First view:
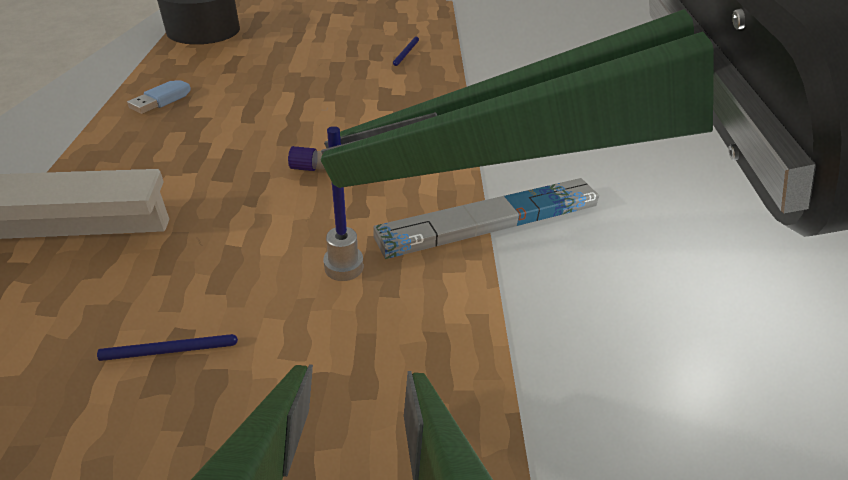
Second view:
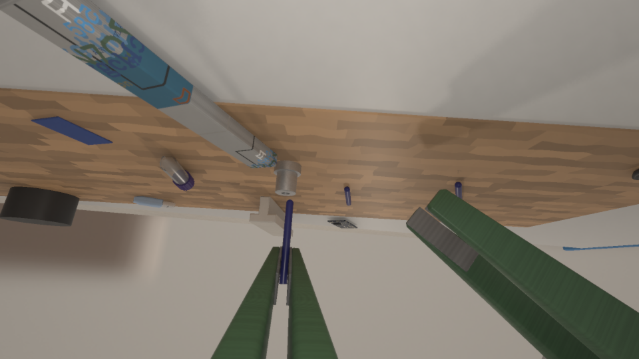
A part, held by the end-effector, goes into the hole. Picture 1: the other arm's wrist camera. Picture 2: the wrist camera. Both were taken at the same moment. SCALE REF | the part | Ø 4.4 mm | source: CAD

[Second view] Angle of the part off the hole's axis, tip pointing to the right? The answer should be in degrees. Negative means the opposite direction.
0
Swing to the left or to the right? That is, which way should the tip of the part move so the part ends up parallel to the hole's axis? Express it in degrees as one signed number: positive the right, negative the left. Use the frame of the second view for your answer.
0
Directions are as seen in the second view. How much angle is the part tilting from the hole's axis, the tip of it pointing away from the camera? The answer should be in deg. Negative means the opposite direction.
0
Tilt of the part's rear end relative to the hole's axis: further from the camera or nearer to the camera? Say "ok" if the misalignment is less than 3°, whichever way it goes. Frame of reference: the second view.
ok
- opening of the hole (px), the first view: (341,235)
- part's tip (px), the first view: (341,233)
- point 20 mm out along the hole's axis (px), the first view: (338,197)
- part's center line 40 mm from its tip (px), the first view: (334,149)
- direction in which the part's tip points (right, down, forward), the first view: [-0.04, 0.75, 0.66]
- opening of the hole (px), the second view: (285,193)
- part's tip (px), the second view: (290,199)
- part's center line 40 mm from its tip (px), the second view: (284,268)
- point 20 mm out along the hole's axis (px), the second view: (282,226)
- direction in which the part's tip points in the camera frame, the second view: [0.05, -0.95, 0.31]
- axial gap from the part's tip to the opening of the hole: 4 mm
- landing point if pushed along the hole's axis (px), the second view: (290,193)
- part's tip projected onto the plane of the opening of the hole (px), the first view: (342,240)
